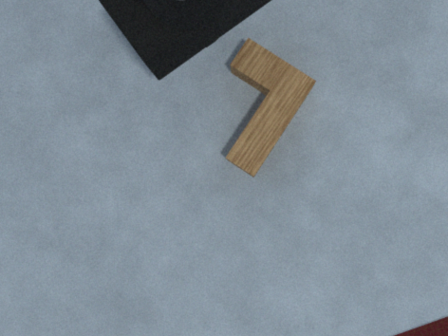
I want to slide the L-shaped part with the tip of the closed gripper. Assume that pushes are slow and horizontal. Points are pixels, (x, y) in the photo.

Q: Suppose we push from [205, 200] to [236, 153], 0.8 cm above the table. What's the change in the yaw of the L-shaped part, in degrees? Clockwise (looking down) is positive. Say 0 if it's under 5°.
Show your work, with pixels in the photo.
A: In the photo, it goes mostly up.
The center of mass is at [267, 105].
The push's line passes through the center of mass.
Pushing up, through the center of mass, slides it with almost no turn.
Answer: 0
